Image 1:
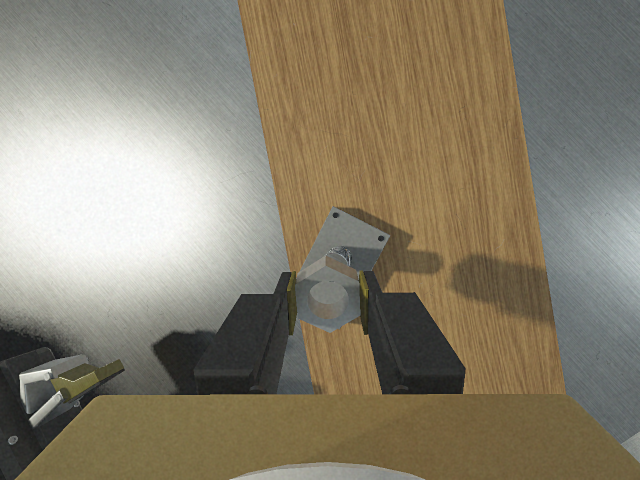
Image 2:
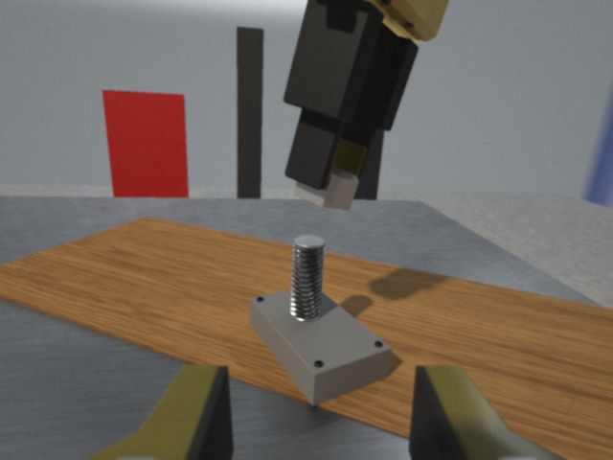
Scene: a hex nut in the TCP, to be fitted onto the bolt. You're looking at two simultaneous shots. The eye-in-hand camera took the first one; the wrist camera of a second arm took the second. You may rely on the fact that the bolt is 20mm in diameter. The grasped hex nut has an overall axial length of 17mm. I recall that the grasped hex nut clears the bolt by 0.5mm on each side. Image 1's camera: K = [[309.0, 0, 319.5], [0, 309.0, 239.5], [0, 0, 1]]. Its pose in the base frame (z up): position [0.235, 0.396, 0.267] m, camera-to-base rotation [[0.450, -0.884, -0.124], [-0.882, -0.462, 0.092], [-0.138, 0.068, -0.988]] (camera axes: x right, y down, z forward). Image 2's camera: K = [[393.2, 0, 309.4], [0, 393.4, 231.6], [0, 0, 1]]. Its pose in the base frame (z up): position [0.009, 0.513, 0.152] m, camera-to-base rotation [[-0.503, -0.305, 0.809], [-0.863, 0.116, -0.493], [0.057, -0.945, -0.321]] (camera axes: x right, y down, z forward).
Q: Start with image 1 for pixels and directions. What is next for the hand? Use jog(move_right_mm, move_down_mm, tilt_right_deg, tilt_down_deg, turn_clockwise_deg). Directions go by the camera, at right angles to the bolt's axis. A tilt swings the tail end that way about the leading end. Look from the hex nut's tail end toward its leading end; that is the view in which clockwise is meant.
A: jog(0.8, -6.5, -7, -11, 0)
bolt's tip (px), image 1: (333, 267)
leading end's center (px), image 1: (327, 286)
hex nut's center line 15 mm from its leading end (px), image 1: (327, 298)
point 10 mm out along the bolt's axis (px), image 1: (332, 270)
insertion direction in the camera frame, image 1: [0.14, -0.07, 0.99]
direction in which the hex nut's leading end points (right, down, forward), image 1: [0.02, -0.25, 0.97]
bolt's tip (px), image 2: (309, 240)
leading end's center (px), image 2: (320, 198)
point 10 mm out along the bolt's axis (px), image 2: (310, 224)
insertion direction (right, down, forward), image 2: [-0.06, 0.95, 0.32]
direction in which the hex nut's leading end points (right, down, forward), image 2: [-0.27, 0.91, 0.31]
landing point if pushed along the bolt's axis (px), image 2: (317, 243)
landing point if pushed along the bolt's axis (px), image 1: (332, 277)
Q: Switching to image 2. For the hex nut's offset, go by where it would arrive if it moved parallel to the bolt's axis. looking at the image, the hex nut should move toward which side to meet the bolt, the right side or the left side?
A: the left side
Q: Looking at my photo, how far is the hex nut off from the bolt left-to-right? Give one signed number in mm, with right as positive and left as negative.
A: +5.2 mm
